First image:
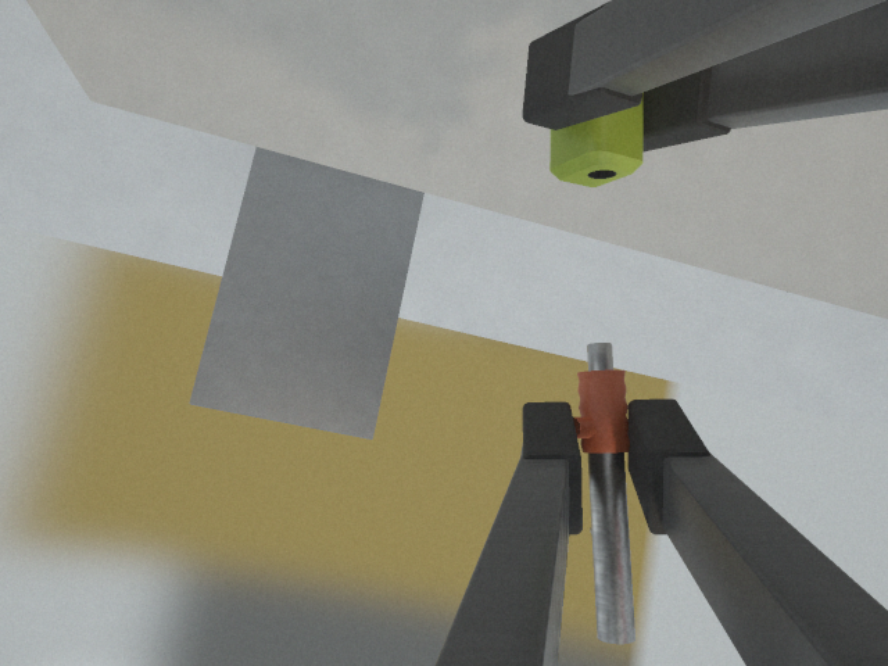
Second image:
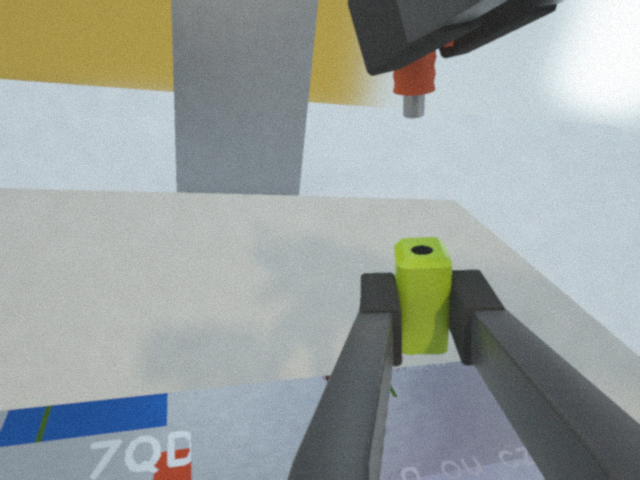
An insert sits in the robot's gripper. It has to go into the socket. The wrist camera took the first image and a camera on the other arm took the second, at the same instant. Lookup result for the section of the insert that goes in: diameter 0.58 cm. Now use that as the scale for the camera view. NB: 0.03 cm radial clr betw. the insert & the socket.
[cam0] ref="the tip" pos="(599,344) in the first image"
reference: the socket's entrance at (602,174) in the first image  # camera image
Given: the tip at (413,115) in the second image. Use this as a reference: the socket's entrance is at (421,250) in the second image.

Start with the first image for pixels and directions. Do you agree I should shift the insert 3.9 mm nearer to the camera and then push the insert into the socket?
Not yet. Swing the insert's rear end 4° to the left and 4° further from the camera, pivoting on its tip. Then make that move, and slide it straight in.
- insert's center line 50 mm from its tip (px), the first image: (612,564)
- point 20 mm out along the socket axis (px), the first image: (601,258)
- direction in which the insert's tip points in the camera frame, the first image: [-0.02, -0.99, 0.15]
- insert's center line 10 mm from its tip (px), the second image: (414,77)
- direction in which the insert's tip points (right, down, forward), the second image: [0.09, 0.86, 0.51]
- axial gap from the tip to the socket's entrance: 39.6 mm
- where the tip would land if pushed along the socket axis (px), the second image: (412,245)
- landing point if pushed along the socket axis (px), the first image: (600,179)
